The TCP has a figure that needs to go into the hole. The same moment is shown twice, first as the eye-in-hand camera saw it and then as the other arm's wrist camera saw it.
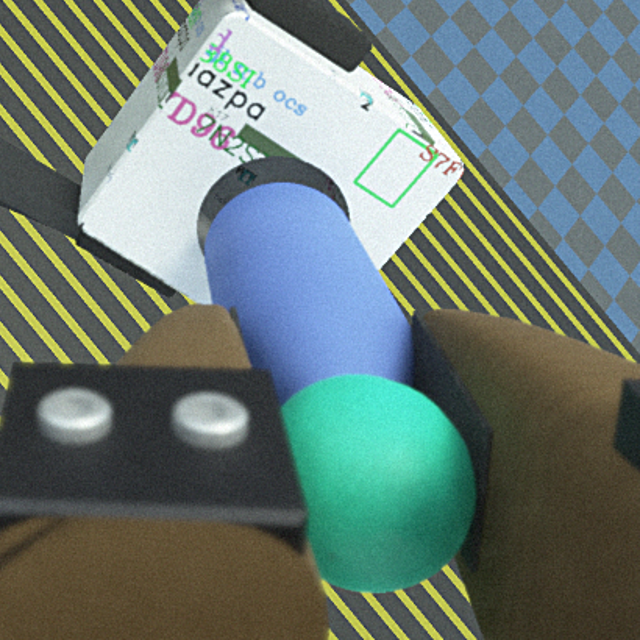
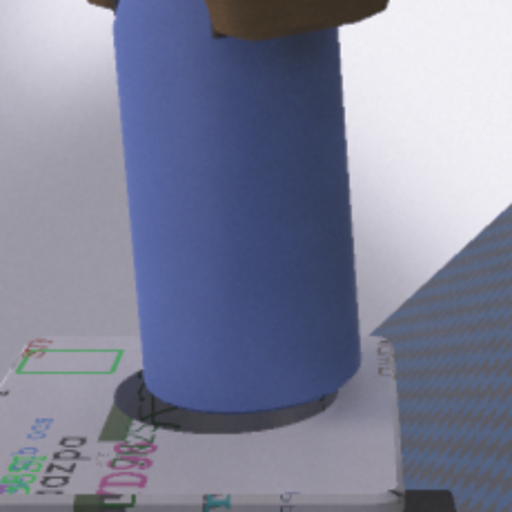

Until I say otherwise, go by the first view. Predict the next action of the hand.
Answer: Swing the figure's tail end 4° away from the camera, pivoting on its leading end. Shift the figure 3 mm toward the camera. Then push it straight in.
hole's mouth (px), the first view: (272, 226)
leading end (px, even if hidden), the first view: (278, 252)
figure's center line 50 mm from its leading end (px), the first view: (350, 446)
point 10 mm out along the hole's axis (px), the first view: (282, 258)
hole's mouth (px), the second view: (226, 390)
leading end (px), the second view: (253, 371)
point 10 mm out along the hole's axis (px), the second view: (225, 284)
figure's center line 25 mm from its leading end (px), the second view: (232, 108)
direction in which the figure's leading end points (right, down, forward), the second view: [0.07, 0.99, 0.15]
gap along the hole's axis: 1 mm
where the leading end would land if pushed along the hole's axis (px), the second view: (253, 380)
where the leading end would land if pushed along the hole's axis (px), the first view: (278, 249)

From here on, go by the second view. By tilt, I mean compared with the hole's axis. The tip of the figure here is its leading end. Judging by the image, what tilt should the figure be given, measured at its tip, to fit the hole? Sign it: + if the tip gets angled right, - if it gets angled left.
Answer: -4°
